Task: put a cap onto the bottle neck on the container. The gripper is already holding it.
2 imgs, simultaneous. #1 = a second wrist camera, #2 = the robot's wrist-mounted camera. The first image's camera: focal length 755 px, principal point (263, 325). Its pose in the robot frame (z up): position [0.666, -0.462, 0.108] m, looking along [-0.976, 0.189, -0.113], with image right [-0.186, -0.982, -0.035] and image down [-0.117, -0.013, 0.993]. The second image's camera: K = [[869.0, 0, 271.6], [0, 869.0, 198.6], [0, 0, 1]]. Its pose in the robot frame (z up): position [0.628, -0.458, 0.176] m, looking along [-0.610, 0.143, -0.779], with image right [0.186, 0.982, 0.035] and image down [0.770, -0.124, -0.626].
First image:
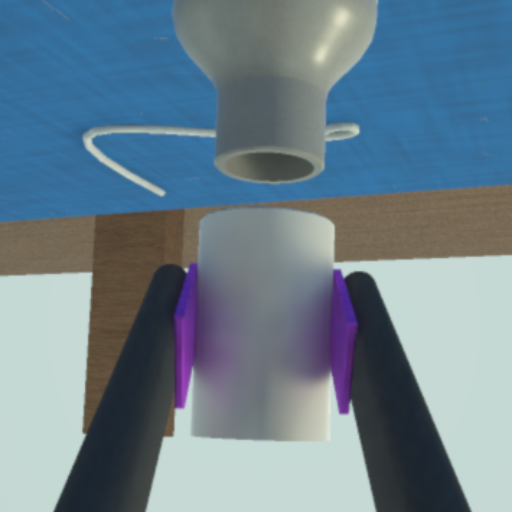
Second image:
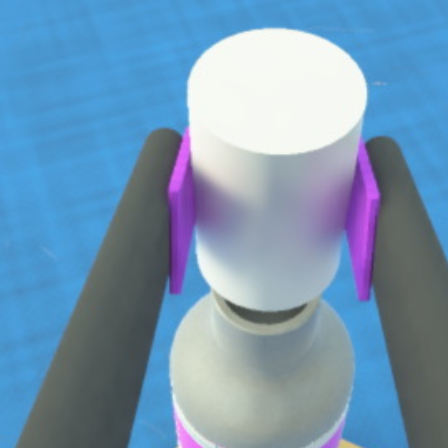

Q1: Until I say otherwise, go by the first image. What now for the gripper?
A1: It's lined up and straight, so push it straight on.
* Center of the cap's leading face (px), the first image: (267, 224)
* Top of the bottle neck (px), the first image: (269, 167)
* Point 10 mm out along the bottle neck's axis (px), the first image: (266, 236)
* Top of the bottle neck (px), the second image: (266, 285)
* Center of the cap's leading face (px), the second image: (268, 250)
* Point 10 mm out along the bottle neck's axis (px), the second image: (269, 243)
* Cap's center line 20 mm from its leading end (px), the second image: (274, 150)
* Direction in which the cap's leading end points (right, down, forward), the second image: [-0.03, 0.63, 0.78]
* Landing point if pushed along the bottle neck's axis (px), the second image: (266, 284)
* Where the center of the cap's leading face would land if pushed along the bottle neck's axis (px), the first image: (269, 167)
